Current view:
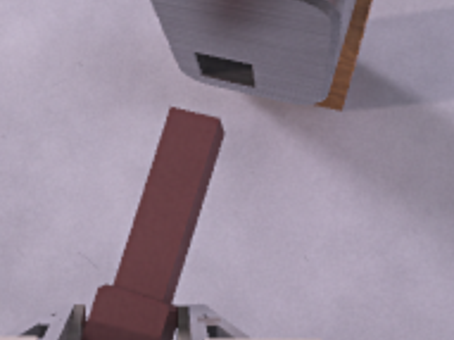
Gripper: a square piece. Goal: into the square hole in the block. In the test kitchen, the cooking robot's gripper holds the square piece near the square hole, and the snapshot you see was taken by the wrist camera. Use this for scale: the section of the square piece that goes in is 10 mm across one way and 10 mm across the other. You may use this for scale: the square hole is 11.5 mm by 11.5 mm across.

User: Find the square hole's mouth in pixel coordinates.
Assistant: (224, 70)
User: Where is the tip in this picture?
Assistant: (198, 120)
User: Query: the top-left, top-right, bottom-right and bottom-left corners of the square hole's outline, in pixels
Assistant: (193, 52), (251, 64), (254, 87), (201, 75)
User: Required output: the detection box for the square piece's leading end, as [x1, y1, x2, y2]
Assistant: [170, 106, 224, 133]
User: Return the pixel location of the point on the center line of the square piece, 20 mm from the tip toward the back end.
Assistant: (168, 214)
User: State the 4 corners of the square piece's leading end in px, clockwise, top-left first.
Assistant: (170, 106), (219, 118), (224, 133), (179, 122)
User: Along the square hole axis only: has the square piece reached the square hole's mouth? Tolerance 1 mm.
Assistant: No
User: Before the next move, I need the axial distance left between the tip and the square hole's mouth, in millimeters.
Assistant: 10.8
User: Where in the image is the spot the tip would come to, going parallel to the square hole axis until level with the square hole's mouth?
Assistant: (214, 70)
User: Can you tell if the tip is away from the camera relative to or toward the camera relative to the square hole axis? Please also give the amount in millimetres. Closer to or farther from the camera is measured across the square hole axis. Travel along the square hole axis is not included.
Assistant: 1.8 mm away
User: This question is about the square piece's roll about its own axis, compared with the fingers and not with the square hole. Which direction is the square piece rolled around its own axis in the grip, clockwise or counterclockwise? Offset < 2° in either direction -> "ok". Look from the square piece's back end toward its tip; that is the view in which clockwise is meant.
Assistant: Counterclockwise
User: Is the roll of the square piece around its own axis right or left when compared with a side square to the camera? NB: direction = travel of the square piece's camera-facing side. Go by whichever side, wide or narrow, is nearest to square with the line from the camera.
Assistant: Left
